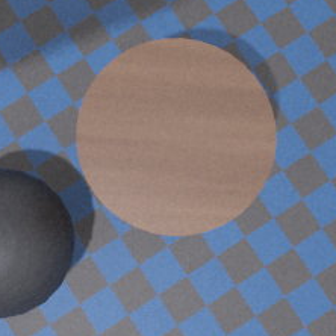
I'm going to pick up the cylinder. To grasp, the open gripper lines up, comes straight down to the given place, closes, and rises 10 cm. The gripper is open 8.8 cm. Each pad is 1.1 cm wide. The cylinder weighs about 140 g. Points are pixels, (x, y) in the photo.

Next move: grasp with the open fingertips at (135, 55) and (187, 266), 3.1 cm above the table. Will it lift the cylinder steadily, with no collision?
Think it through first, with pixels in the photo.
Way in: clear.
The fingers overlap it by 4.6 cm from their tips.
Width at the pads: 6.1 cm
Once gripped, the pads press on it head-on.
Weight: about 140 g
Center of mass: (166, 154), 0.3 cm horizontally from the middle of where it's gripped
The pads can hold that.
Answer: Yes.
